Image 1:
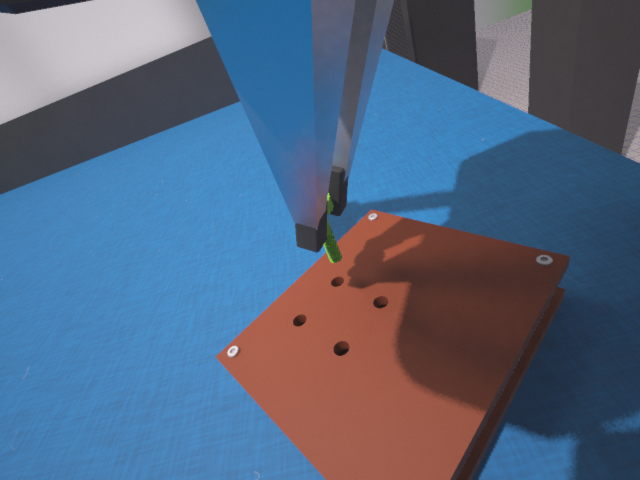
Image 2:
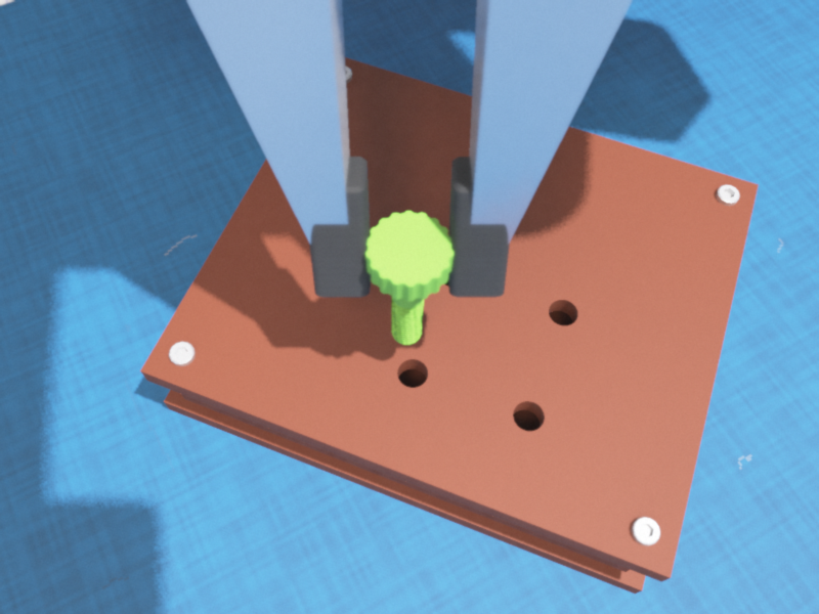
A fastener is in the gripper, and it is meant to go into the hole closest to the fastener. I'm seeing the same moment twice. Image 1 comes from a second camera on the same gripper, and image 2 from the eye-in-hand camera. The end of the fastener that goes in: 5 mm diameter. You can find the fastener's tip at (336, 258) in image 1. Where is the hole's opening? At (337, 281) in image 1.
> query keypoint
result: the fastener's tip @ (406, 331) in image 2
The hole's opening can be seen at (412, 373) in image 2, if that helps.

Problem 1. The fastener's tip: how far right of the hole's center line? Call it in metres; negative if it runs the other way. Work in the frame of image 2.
-0.001

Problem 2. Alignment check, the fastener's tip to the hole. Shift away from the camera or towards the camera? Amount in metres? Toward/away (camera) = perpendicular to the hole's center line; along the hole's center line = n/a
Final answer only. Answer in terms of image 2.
0.003 m towards

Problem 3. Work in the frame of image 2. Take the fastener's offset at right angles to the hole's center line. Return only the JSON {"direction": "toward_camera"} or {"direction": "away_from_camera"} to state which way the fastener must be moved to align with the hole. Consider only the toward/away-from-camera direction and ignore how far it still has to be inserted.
{"direction": "toward_camera"}
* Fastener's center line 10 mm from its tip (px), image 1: (328, 238)
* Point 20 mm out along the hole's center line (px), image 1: (321, 244)
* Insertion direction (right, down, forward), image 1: [0.32, 0.76, 0.57]
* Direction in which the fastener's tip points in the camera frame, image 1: [0.32, 0.76, 0.57]
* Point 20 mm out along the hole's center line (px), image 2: (415, 324)
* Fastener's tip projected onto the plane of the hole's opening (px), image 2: (405, 359)
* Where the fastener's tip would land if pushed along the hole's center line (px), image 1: (344, 279)

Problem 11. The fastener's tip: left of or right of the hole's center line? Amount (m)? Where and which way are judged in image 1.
0.003 m right
